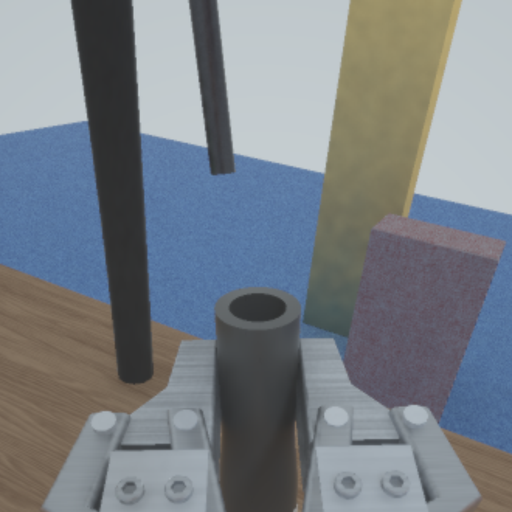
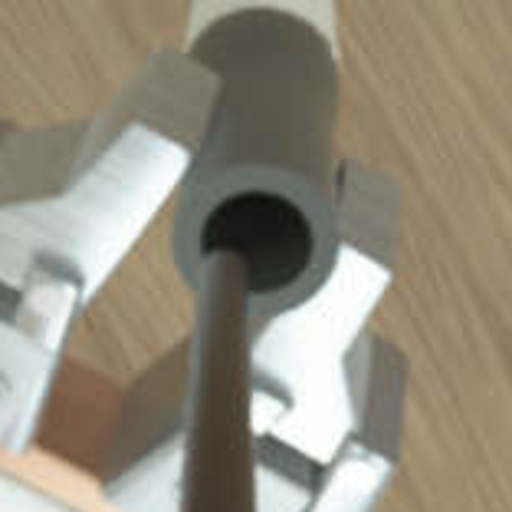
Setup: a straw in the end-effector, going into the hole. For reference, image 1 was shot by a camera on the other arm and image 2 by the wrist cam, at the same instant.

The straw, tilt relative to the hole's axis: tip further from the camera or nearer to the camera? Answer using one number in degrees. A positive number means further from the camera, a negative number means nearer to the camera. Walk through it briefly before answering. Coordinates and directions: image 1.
If it were straight, the straw would be seen about 74° from end-on
It's seen about 85° from end-on
Its back end leans 85 - 74 = 11° further from the camera, so its tip points nearer to the camera
Final answer: -11
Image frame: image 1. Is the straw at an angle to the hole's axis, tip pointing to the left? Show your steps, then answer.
Tip at [223, 173]
20 mm back along its center line: [208, 46]
If it were straight, that would be at [217, 46]
The difference has a component of 10.2 px to the left
At about 6.06 px/mm, that's 10.2 / 6.06 = 1.7 mm
Its back end leans asin(1.7 / 20) = 5° that way, so its tip points to the right
Final answer: no
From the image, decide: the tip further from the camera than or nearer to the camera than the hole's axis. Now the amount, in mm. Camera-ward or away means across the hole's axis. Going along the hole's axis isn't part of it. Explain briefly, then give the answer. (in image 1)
Image 1: tip at [223, 173], hole at [257, 306]
Image 2: tip at [223, 275], hole at [256, 242]
Let g be the gap along the axis, d the offset away from image 1's camera, and s the offset to the right in image 1
s ≈ -6.2 mm
In image 1 it looks 24.7 mm out along the axis: 0.87 g + 0.49 d + 0.02 s = 24.7
In image 2 it looks 3.1 mm out along the axis: 0.38 g - 0.8 d + 0.47 s = 3.1
Solving: g = 25.9 mm, d = 4.8 mm
Final answer: 4.8 mm further
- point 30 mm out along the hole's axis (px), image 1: [257, 155]
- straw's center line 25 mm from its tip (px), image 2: [222, 341]
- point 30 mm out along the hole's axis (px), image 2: [253, 365]
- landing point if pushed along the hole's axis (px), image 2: [230, 179]
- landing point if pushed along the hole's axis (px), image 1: [228, 296]
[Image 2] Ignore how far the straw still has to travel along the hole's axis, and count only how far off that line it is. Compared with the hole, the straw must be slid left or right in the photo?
Right
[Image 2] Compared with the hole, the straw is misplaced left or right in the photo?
Left
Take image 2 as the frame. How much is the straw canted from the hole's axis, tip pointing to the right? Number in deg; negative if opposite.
-1
